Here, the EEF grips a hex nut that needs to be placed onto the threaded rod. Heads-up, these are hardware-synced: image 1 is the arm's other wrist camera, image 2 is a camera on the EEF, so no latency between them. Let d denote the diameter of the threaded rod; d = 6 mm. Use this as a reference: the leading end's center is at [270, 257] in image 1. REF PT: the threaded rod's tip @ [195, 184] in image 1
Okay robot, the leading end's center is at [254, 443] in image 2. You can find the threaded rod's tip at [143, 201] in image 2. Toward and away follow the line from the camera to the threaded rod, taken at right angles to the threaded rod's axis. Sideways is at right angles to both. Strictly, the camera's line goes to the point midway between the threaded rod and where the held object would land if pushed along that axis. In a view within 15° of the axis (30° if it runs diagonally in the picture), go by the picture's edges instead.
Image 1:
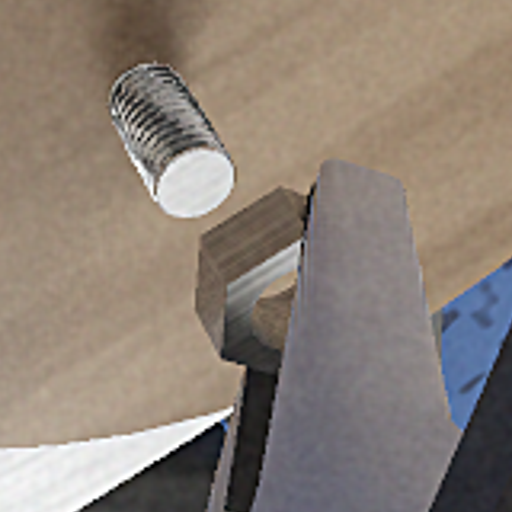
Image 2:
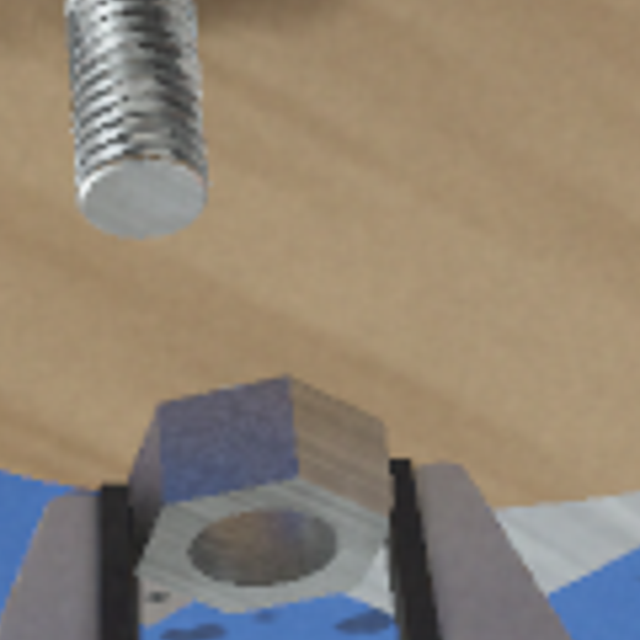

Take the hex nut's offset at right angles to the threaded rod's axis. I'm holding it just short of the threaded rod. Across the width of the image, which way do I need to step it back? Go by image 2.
To the left.
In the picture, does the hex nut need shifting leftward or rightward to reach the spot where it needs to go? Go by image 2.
It needs shifting leftward.
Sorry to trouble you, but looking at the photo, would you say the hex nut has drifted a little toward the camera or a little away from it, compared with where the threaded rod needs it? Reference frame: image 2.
toward
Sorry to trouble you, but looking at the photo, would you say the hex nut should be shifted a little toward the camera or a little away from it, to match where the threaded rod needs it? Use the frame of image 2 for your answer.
away
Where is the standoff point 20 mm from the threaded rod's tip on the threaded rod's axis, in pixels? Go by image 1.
[304, 375]
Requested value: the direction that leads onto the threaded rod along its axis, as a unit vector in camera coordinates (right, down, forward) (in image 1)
[-0.39, -0.52, 0.76]
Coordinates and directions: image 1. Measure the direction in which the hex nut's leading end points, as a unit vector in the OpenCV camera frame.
[-0.39, -0.52, 0.76]
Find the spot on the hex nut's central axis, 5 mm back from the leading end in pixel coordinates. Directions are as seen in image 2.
[263, 546]
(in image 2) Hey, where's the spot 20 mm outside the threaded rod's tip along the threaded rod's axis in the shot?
[170, 597]
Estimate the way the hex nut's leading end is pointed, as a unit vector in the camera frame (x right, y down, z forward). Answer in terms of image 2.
[-0.08, -0.88, 0.47]
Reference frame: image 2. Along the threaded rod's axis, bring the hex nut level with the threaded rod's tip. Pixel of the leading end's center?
[232, 179]
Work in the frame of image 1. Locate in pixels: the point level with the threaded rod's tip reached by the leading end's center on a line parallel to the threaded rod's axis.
[198, 134]
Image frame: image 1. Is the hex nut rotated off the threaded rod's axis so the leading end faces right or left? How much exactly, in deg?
0°
